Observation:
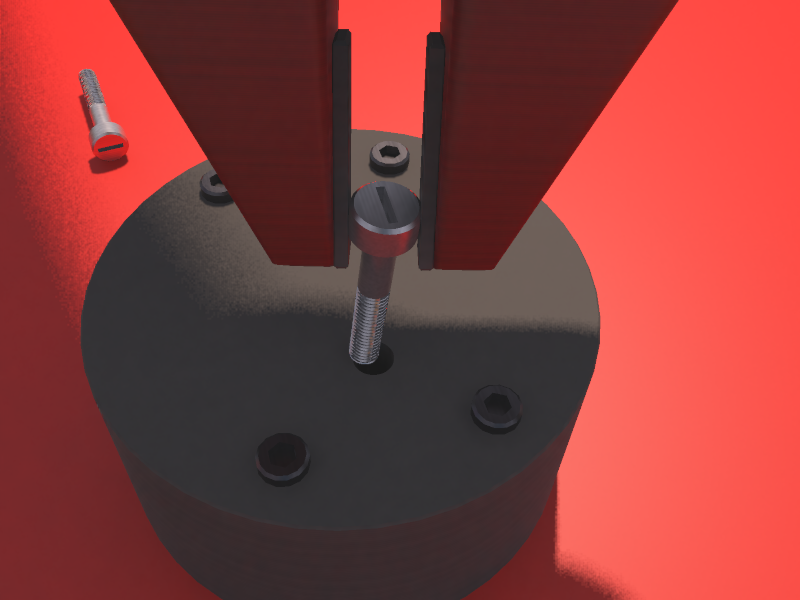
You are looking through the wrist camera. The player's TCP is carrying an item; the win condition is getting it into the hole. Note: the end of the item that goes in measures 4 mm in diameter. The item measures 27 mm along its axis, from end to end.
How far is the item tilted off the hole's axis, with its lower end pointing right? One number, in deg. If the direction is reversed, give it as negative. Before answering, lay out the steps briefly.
Lower end at (363, 352)
20 mm back along its center line: (379, 250)
If it were straight, that would be at (363, 244)
The difference has a component of 15.9 px right
At about 9.1 px/mm, that's 15.9 / 9.1 = 1.7 mm
Its upper end leans asin(1.7 / 20) = 5° that way, so its lower end points left
Answer: -5
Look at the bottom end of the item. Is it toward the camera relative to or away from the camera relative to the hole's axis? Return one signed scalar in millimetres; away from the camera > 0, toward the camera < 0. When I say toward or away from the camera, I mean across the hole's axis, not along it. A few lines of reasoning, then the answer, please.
Lower end at (363, 352), hole at (373, 357)
Gap along the axis ≈ 0.3 mm
Pushed straight in, it lands at (363, 354)
Its miss has a component of 3.8 px away from the camera
Scale that way ≈ 6.29 px/mm
Offset = 3.8 / 6.29 = 0.6 mm
Answer: +0.6
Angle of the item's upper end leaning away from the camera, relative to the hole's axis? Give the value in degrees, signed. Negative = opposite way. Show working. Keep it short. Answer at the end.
If it were straight, the item would be seen about 36° from end-on
It's seen about 34° from end-on
Its upper end leans 36 - 34 = 2° toward the camera, so its lower end points away from the camera
Answer: -2
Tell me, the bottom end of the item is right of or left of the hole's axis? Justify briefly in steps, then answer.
Lower end at (363, 352), hole at (373, 357)
Gap along the axis ≈ 0.3 mm
Pushed straight in, it lands at (363, 354)
Its miss has a component of 9.6 px left
Scale that way ≈ 7.79 px/mm
Offset = 9.6 / 7.79 = 1.2 mm
Answer: Left
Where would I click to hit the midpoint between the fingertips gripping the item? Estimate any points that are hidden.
(383, 258)
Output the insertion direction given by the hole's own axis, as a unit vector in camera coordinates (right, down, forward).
[-0.03, 0.64, 0.76]
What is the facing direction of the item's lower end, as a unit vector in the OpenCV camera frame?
[-0.12, 0.61, 0.79]
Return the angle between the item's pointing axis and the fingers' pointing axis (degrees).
24°
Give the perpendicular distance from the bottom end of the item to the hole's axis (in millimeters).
1.4 mm
